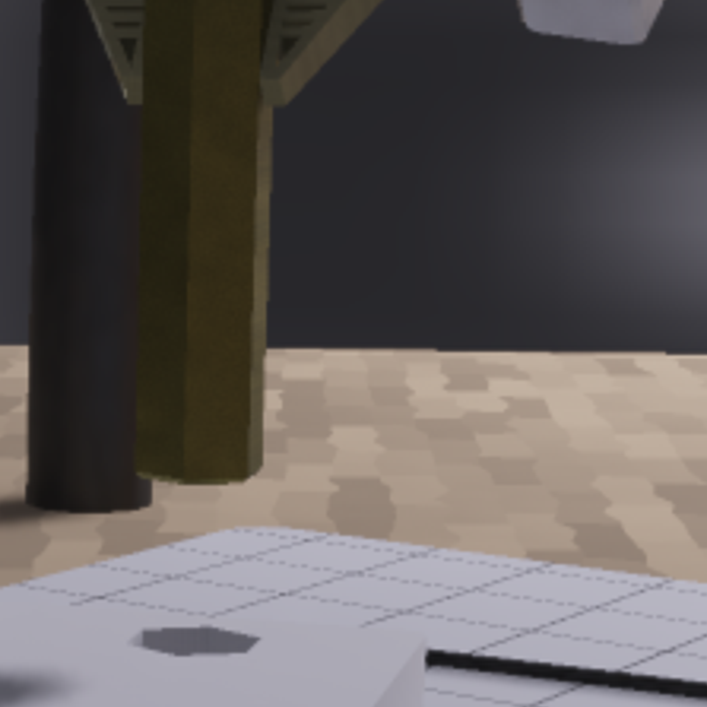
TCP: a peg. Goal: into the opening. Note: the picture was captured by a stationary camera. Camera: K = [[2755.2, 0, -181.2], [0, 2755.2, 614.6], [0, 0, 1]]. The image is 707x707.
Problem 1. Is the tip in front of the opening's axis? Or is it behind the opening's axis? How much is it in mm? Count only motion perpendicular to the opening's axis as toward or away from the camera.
Unclear from this view: somewhere between 4.0 mm in front and 7.0 mm behind. A closer look or another angle would help.

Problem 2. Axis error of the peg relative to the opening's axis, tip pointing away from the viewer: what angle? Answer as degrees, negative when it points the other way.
0

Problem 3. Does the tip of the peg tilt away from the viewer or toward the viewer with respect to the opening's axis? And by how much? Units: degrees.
0°
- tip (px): (198, 476)
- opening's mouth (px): (193, 640)
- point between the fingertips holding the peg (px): (203, 92)
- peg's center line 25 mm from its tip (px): (202, 333)
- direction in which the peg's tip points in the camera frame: [0.01, 0.98, 0.21]
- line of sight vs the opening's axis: 77°
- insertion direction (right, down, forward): [0.01, 0.98, 0.21]

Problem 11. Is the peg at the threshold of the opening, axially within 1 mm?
no
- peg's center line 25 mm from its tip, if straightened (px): (202, 333)
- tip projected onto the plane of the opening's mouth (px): (194, 639)
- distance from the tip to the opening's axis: 0.9 mm
